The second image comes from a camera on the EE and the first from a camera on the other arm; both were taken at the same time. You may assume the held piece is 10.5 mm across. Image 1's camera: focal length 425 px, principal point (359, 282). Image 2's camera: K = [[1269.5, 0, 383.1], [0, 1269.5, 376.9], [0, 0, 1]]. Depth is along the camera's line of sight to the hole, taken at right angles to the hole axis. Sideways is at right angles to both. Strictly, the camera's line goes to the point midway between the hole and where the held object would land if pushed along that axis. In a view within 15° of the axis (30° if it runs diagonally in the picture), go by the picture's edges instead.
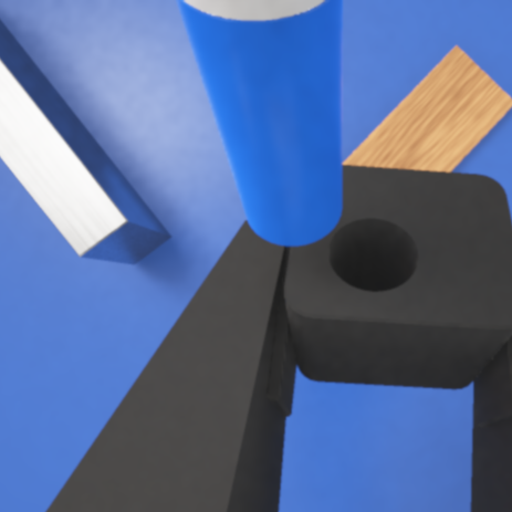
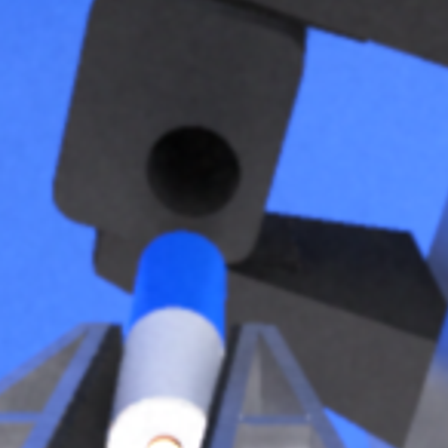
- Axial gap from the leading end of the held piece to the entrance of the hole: 10.0 mm
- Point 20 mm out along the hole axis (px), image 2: (175, 220)
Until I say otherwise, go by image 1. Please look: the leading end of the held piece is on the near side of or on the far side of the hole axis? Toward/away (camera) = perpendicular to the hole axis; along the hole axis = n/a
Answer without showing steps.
Near side
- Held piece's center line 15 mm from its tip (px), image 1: (276, 89)
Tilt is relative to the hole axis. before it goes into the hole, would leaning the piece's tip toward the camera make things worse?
no
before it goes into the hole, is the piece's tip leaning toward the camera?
no
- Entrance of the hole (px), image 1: (373, 253)
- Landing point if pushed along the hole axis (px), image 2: (190, 244)
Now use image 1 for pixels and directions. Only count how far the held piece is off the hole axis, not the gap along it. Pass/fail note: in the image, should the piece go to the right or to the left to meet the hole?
To the right
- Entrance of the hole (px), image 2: (193, 171)
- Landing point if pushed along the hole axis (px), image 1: (300, 260)
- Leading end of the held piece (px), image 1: (294, 208)
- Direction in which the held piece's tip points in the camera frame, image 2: [-0.10, -0.45, 0.89]
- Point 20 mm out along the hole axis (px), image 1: (391, 126)
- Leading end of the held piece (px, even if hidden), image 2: (182, 270)
